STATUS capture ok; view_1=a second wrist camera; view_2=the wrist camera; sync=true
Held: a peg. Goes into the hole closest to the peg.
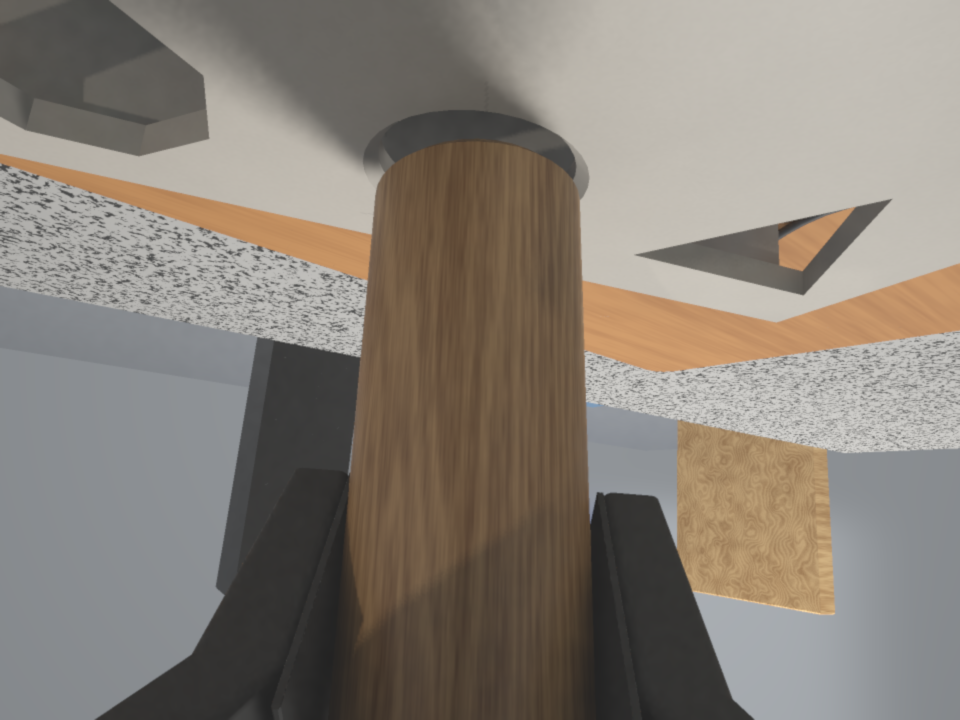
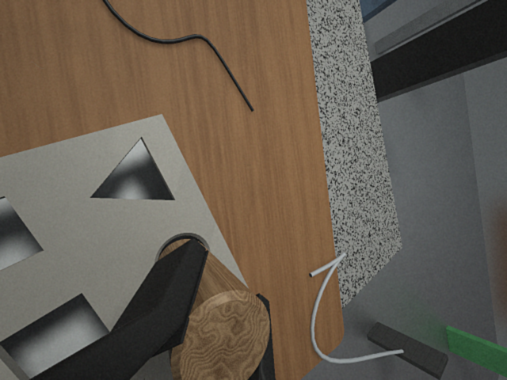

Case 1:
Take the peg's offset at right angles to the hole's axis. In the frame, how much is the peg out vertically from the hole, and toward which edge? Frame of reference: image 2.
0.6 mm, toward the bottom edge

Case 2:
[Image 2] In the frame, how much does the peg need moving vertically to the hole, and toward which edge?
0.6 mm, toward the top edge

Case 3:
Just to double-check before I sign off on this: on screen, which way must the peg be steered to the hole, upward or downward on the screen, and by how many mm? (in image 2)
Upward, 0.6 mm

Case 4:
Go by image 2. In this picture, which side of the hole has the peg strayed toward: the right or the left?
It has strayed toward the left.

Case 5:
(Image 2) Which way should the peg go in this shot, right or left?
It should go right.

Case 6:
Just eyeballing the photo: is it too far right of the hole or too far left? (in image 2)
It's too far left.

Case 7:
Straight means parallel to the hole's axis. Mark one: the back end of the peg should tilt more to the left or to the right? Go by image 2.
right

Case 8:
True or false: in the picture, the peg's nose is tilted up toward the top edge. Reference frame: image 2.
True

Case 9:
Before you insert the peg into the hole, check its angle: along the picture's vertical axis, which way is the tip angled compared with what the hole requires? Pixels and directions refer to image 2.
Up
